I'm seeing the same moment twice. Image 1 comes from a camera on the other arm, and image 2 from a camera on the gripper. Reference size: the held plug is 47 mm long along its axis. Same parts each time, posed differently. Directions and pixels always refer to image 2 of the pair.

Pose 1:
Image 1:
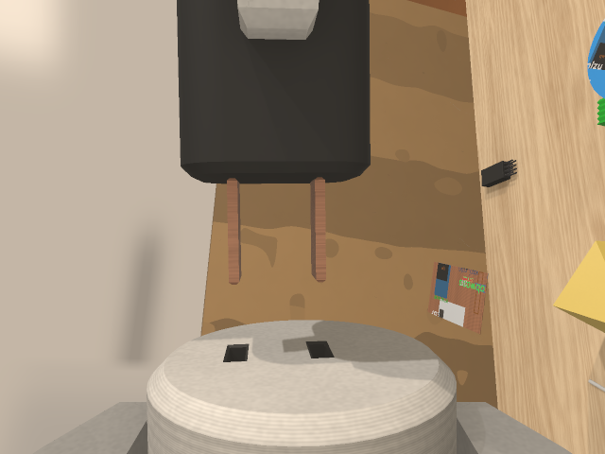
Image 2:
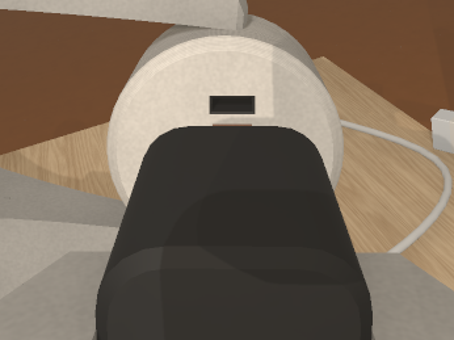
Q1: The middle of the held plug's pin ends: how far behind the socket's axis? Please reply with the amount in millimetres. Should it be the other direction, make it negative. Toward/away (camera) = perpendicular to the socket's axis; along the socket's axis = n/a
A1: 0
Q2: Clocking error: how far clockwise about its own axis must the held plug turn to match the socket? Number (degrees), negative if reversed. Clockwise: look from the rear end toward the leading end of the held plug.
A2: 0.0
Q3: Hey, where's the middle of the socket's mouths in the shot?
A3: (232, 138)

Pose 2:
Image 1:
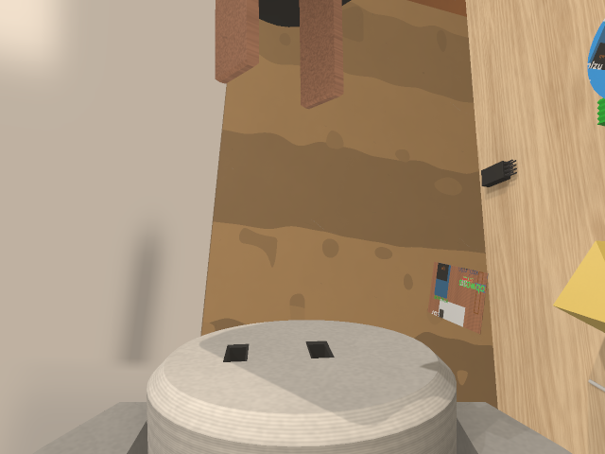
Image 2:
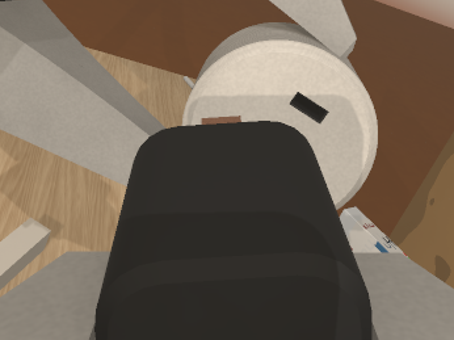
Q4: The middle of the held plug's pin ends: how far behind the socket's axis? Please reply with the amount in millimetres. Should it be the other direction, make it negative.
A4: -8
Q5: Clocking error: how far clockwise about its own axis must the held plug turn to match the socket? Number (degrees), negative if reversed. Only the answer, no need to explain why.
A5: +36.3
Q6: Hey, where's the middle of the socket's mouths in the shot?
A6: (292, 130)

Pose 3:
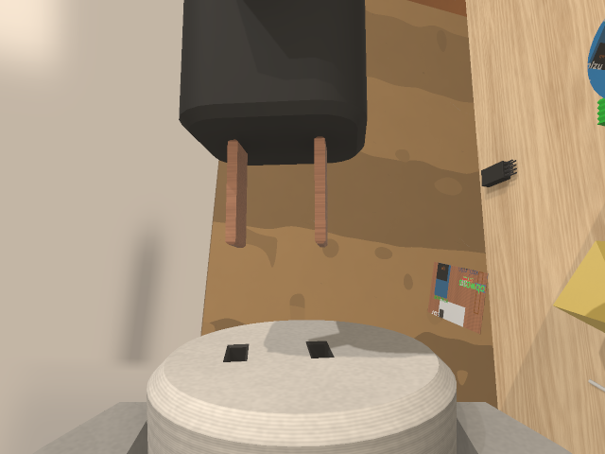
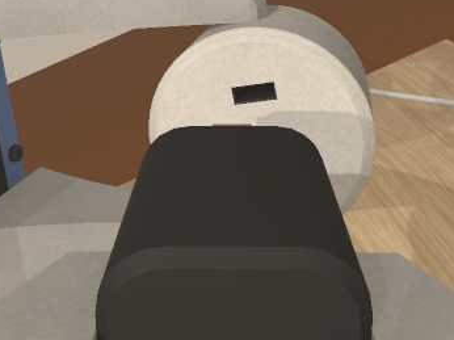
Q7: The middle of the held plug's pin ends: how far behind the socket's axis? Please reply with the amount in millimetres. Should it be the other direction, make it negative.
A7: +1
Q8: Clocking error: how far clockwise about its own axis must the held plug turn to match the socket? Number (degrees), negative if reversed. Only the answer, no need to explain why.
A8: -11.1
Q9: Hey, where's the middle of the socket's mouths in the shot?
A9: (260, 125)
